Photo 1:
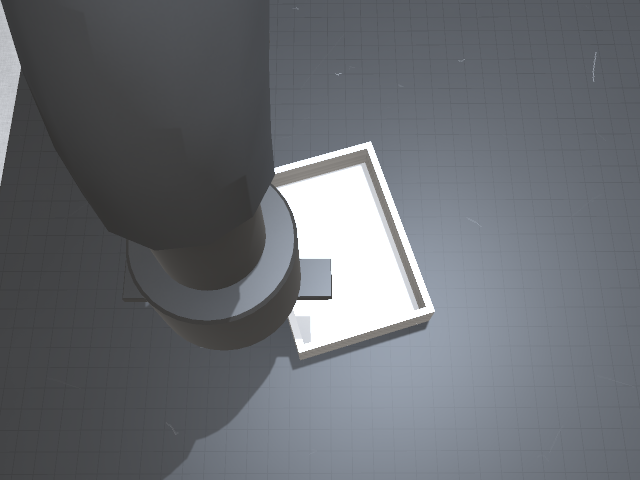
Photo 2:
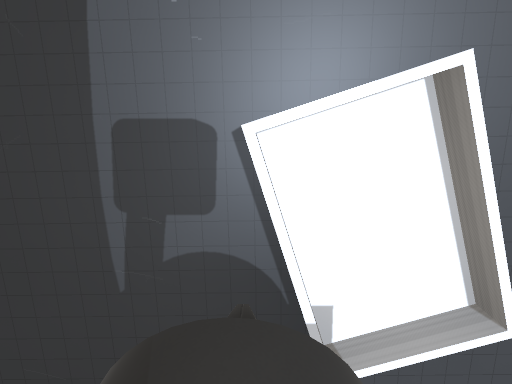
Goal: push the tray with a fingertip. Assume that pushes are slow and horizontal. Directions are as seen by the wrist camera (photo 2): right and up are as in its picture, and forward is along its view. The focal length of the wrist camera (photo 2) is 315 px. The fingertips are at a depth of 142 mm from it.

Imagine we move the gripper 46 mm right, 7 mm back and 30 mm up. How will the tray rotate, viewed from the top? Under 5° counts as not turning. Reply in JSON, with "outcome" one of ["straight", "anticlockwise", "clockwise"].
{"outcome": "straight"}
